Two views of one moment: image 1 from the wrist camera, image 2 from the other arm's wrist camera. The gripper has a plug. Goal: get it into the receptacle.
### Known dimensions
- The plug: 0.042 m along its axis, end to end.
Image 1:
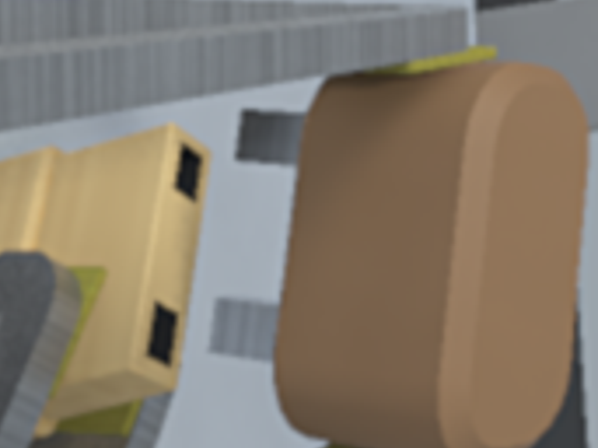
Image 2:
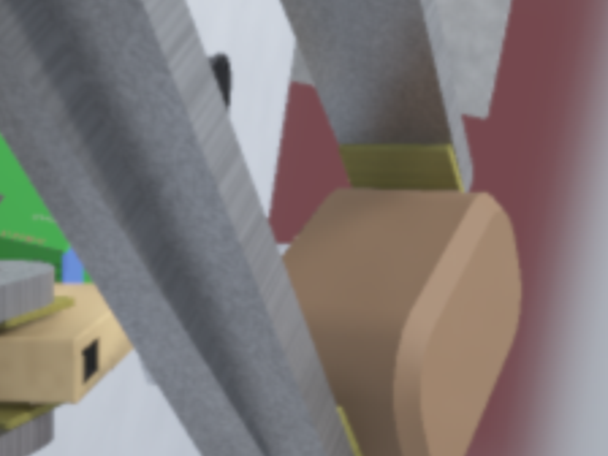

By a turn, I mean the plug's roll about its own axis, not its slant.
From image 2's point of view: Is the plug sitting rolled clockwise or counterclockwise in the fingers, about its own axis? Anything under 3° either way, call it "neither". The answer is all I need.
Clockwise
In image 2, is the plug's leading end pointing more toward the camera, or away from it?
Away
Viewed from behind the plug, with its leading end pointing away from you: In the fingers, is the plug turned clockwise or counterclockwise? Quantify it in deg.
11° clockwise
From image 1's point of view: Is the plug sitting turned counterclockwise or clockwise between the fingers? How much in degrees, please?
11° clockwise
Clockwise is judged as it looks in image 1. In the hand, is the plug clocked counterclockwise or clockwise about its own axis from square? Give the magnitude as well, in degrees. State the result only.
11° clockwise
